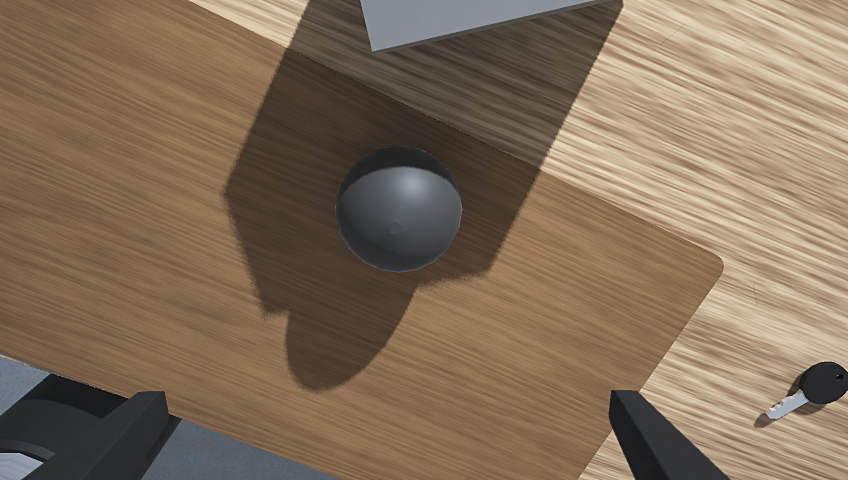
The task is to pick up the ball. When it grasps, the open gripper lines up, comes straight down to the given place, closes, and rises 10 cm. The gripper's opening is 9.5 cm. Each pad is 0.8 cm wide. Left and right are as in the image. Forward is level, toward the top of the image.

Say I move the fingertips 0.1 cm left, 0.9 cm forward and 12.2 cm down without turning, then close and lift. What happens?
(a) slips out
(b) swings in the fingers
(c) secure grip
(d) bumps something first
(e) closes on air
c

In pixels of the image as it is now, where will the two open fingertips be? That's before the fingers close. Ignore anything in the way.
[293, 210] and [518, 208]

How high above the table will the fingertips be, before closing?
3.0 cm
